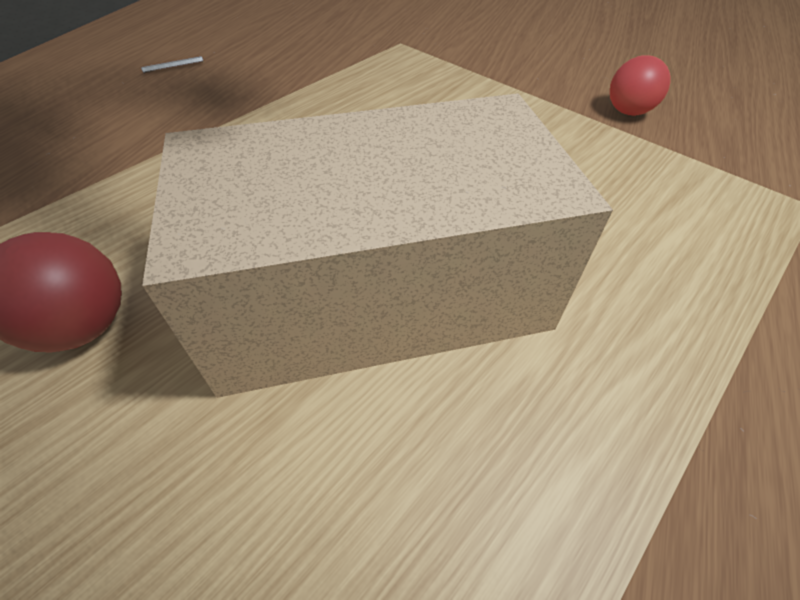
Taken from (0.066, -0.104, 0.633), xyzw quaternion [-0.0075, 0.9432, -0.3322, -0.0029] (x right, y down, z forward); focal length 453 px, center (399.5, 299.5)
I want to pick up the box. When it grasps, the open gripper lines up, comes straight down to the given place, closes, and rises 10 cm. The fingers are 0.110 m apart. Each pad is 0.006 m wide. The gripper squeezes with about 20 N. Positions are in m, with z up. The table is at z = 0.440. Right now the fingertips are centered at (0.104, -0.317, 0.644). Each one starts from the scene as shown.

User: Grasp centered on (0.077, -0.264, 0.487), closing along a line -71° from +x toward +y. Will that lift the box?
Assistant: Yes

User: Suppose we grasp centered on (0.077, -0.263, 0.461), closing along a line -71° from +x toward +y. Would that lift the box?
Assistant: Yes
